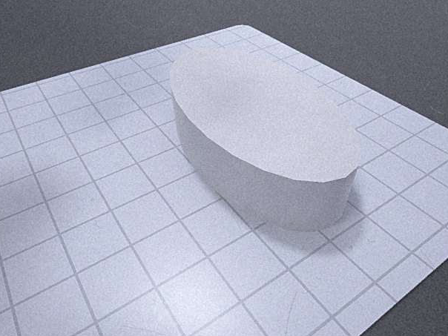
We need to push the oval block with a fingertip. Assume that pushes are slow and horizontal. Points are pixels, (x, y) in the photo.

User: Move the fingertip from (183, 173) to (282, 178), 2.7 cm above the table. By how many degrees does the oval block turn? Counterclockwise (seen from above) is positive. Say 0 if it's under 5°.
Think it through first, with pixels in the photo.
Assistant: In the photo, it goes mostly right.
The center of mass is at (251, 123). Projected to the push's height, it's at (251, 113).
The push's line passes below the center of mass.
Pushing right, below the center of mass, turns it counterclockwise.
Answer: 16
